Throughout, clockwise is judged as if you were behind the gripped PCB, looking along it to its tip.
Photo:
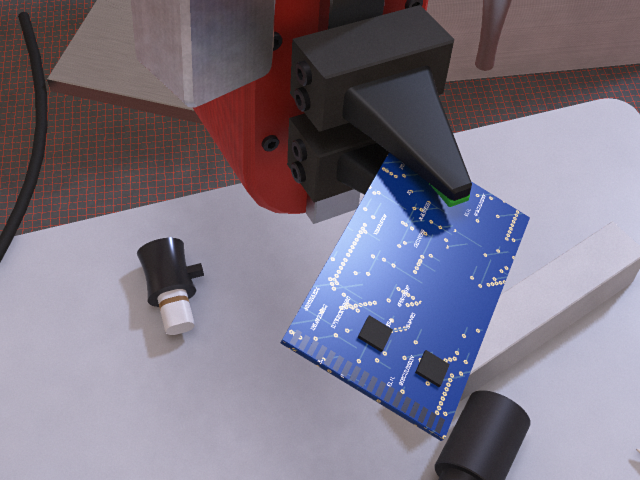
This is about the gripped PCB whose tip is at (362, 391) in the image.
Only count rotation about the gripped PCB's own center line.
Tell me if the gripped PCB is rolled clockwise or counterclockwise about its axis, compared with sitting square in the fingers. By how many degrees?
Counterclockwise, 18.2°
